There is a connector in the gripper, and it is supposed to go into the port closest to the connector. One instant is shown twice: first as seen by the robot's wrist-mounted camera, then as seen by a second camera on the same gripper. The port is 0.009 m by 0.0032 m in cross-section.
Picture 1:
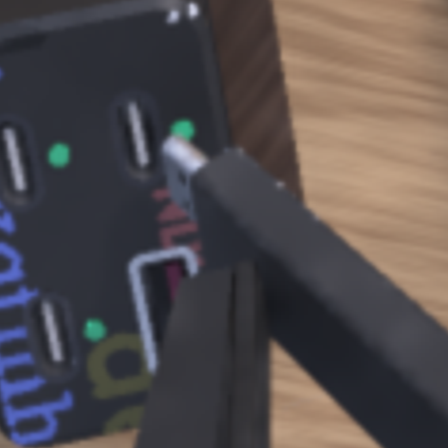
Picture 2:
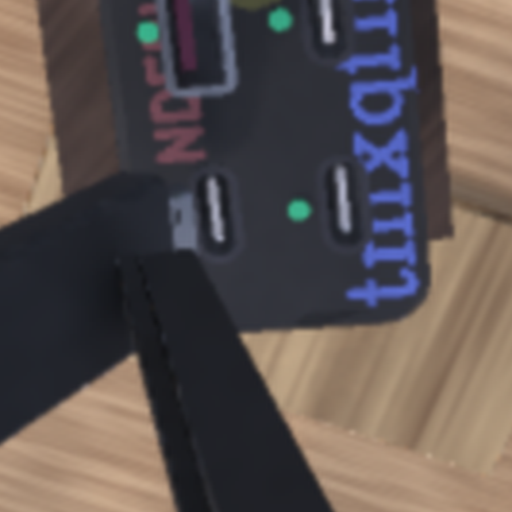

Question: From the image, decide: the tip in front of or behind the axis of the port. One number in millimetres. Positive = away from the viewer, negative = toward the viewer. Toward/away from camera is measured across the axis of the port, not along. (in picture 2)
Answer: -1.6

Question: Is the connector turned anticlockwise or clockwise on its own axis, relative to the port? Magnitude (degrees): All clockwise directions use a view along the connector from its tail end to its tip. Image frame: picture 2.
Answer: anticlockwise, 3°

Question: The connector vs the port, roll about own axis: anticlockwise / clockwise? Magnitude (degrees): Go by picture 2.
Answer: anticlockwise, 3°

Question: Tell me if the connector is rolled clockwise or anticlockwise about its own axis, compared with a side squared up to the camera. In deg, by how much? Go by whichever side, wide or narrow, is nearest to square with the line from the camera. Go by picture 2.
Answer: clockwise, 29°

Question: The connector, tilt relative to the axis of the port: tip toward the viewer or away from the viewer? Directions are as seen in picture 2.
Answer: away

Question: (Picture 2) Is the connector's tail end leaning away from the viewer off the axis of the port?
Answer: no

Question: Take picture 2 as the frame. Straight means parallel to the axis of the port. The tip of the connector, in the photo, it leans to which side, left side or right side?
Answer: right

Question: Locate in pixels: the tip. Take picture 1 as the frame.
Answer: [175, 166]

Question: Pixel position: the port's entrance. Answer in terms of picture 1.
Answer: [138, 138]

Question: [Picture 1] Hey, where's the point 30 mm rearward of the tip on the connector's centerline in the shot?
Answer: [391, 368]

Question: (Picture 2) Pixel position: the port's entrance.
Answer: [216, 214]

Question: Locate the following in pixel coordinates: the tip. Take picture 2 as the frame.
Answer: [184, 226]

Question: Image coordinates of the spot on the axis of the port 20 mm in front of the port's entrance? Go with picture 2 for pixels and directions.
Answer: [239, 343]

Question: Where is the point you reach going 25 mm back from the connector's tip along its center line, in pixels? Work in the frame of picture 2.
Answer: [40, 308]

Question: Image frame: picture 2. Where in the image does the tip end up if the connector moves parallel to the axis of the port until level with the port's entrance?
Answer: [181, 203]

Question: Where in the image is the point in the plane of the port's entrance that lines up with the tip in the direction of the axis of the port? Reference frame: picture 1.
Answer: [172, 145]

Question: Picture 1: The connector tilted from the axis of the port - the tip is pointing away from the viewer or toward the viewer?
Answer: toward

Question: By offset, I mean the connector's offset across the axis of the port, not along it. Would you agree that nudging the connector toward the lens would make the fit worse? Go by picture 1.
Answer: No

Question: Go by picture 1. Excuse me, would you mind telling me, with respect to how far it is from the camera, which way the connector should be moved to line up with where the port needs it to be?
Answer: Nearer the camera
